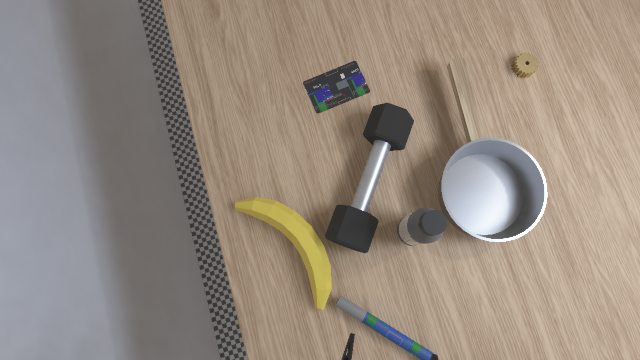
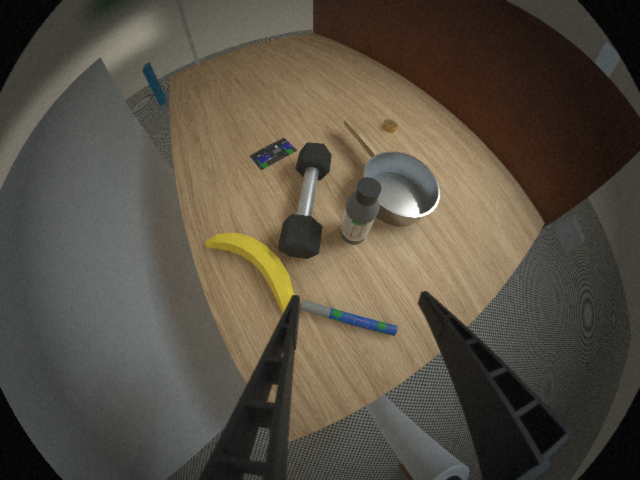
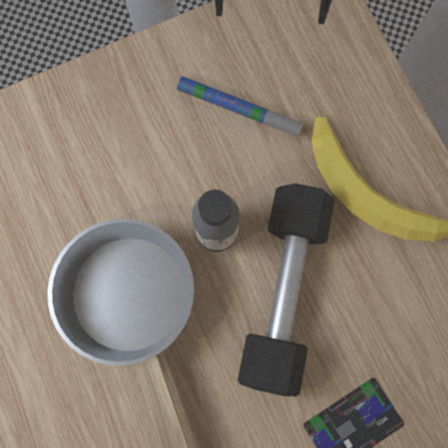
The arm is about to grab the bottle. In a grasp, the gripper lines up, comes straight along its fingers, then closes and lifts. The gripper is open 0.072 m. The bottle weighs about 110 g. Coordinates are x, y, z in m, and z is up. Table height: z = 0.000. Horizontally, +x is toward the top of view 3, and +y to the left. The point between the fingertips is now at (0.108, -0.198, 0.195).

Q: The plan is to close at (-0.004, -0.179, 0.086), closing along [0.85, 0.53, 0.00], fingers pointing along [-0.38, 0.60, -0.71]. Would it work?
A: No
